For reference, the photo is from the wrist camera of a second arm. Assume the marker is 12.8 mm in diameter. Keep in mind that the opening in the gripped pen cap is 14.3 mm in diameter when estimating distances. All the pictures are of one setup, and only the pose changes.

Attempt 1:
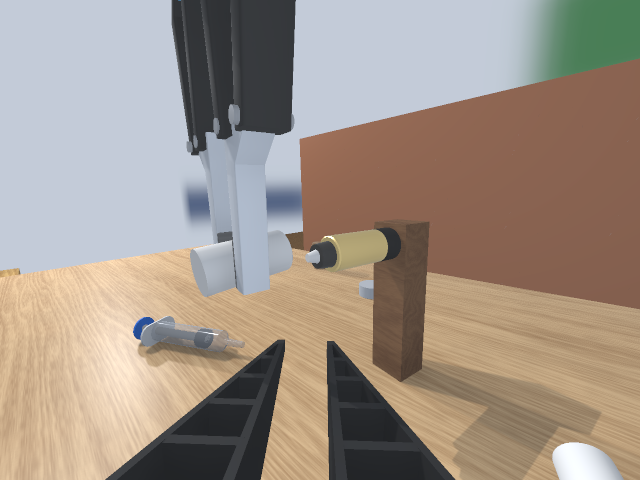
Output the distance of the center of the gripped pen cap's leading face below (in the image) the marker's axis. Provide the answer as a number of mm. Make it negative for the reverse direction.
-5
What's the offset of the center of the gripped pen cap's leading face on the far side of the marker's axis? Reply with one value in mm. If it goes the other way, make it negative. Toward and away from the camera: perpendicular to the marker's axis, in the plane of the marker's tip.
2
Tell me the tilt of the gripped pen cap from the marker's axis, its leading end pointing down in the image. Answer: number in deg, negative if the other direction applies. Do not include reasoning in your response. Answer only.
-6

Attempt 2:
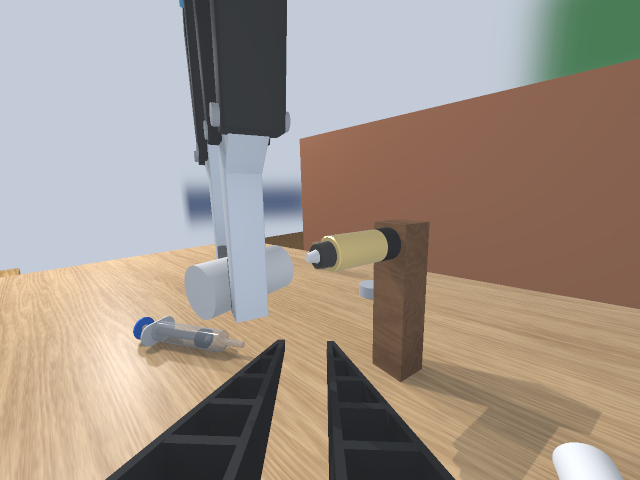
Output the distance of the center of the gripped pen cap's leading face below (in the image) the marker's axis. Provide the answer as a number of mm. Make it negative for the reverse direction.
1
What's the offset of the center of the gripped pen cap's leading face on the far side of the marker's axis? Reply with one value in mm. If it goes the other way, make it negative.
-2
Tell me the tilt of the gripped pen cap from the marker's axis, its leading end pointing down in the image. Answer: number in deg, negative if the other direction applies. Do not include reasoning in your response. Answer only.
-6
